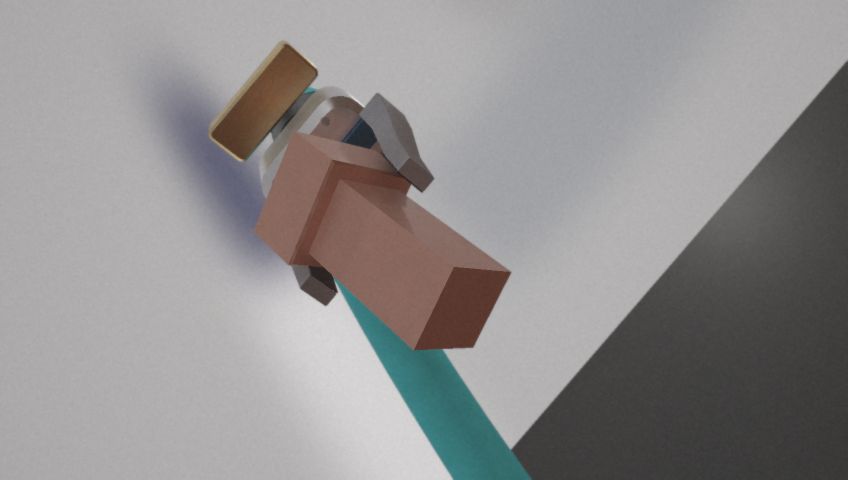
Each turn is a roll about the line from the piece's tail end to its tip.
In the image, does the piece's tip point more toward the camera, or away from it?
toward

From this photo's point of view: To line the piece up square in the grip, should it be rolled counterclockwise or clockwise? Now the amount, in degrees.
clockwise, 17.2°
